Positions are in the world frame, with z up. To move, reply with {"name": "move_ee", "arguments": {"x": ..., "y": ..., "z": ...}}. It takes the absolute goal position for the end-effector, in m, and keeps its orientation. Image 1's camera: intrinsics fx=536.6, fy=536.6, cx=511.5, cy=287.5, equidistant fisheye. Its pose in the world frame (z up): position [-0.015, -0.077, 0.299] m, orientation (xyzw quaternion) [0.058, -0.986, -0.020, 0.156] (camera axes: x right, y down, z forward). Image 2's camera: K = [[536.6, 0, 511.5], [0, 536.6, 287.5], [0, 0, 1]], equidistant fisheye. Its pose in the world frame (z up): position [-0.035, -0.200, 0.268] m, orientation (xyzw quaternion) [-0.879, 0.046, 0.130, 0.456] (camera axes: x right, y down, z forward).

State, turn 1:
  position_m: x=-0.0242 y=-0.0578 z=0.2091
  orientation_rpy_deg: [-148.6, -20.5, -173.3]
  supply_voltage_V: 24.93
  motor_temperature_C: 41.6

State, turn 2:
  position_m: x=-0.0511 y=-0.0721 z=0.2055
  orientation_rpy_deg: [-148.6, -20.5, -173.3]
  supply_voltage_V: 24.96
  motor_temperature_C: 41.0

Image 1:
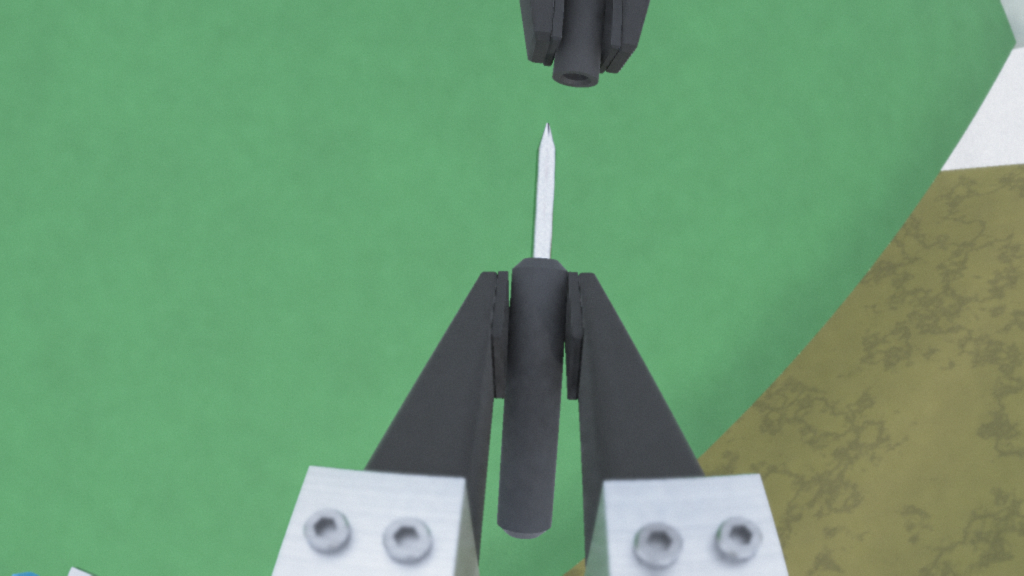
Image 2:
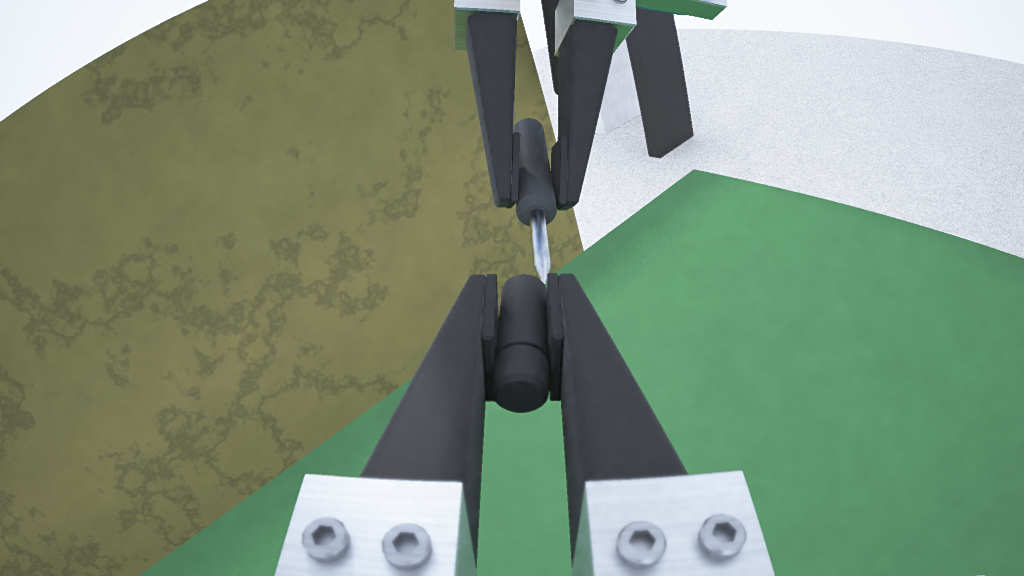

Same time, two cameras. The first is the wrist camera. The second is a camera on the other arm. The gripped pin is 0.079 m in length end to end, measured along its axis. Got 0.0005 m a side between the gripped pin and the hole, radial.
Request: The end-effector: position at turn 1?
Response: x=-0.0242 y=-0.0578 z=0.2091
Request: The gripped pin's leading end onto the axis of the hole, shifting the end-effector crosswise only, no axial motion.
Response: {"name": "move_ee", "arguments": {"x": -0.0539, "y": -0.0720, "z": 0.2102}}
